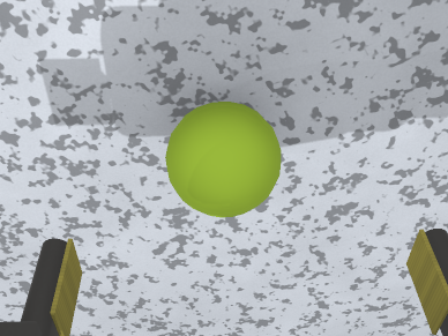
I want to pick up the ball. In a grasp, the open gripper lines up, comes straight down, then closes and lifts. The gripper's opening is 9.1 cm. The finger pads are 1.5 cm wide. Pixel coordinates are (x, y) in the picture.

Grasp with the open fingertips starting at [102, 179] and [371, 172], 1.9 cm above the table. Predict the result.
It's held firmly, and lifts cleanly.
